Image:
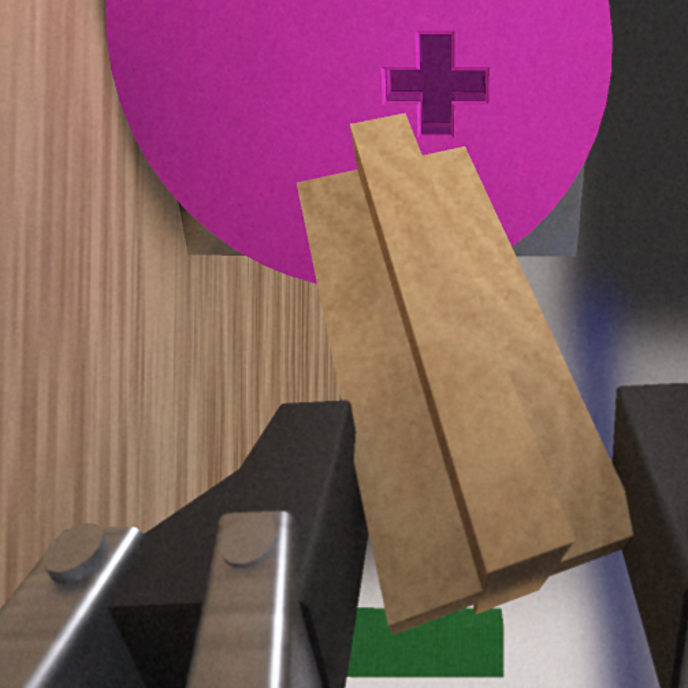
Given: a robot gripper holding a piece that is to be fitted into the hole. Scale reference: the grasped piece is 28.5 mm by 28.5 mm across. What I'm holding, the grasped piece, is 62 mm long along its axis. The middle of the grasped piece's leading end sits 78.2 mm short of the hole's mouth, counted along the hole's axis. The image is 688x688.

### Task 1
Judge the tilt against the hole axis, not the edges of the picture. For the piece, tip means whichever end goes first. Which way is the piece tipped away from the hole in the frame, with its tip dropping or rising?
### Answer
rising
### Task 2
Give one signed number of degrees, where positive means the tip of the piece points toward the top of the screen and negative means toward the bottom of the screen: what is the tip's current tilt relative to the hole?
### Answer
27
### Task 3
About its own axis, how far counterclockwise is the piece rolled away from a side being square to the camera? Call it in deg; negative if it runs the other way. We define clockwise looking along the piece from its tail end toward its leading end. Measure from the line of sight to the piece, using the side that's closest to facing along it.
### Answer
-8
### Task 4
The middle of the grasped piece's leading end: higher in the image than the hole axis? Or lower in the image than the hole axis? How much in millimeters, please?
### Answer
Lower, 1.3 mm
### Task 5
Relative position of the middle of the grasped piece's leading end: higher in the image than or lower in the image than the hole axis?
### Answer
Lower
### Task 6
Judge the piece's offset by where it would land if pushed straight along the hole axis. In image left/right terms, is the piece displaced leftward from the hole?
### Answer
Yes
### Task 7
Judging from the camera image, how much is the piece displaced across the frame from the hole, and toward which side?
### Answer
6.4 mm toward the left
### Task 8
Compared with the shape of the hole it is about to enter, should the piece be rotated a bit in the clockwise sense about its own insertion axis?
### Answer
Yes
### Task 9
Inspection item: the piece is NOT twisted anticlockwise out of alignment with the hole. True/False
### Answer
False
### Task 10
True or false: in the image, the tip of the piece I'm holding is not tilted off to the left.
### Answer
False
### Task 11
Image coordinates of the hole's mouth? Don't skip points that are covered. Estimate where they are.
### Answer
(435,86)
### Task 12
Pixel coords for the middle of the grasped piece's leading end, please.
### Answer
(385,181)
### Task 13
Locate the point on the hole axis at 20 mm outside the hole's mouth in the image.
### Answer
(433,101)
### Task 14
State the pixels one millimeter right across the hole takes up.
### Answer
3.5
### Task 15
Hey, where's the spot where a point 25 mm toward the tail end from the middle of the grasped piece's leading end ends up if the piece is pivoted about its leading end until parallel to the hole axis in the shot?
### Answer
(365,244)
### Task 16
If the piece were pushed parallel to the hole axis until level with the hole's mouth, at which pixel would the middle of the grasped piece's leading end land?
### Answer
(413,90)
